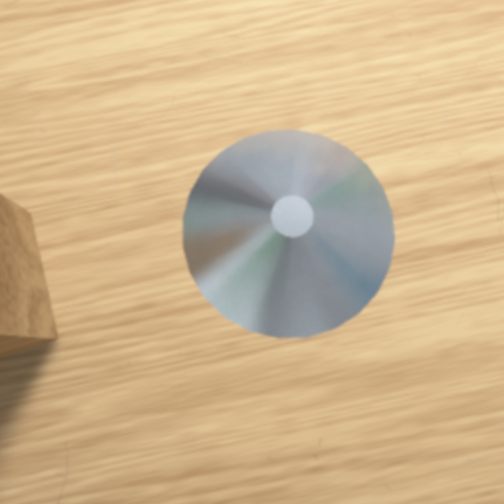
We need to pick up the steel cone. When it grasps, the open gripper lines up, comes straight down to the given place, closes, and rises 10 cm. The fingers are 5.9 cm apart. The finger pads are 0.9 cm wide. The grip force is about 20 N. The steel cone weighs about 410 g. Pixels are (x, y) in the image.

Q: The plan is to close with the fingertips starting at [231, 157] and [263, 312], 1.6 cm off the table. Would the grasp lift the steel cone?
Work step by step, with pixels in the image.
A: Way in: clear.
The fingers overlap it by 0.4 cm from their tips.
They meet a corner or a slope.
That's too steep for friction to hold.
Answer: No
